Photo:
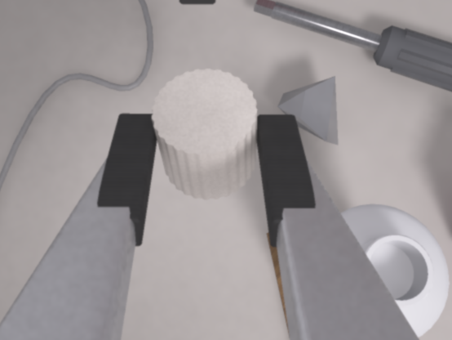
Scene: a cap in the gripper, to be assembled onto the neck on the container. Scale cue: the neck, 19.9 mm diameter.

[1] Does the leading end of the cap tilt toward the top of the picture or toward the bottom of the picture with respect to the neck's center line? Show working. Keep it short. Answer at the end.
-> Leading end at (209, 157)
20 mm back along its center line: (205, 117)
If it were straight, that would be at (206, 139)
The difference has a component of 23.1 px toward the top of the picture
At about 3.83 px/mm, that's 23.1 / 3.83 = 6.0 mm
Its rear end leans asin(6.0 / 20) = 17° that way, so its leading end points toward the bottom of the picture
Answer: down

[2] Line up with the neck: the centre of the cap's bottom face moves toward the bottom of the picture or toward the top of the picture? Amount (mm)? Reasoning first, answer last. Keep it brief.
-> Leading end at (209, 157), neck at (398, 269)
Gap along the axis ≈ 11.0 mm
Pushed straight on, it lands at (211, 166)
Its miss has a component of 104.7 px toward the top of the picture
Scale that way ≈ 3.47 px/mm
Offset = 104.7 / 3.47 = 30.2 mm
Answer: 30.2 mm down

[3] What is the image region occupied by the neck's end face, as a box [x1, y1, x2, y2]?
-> [362, 233, 434, 307]

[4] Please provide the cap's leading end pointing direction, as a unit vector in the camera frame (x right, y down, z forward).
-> [0.06, 0.58, 0.81]
